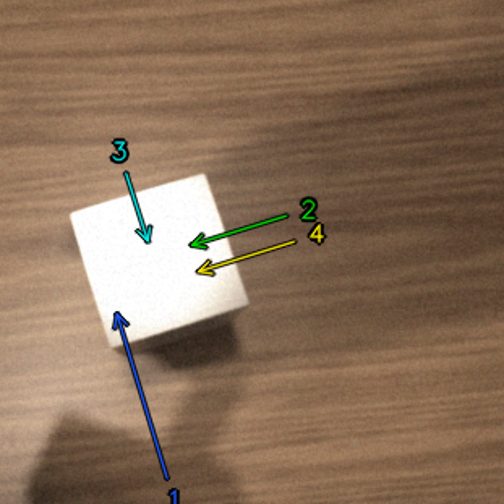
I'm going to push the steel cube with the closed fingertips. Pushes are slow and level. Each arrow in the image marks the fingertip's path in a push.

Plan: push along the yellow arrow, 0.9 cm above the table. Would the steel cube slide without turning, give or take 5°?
Yes.
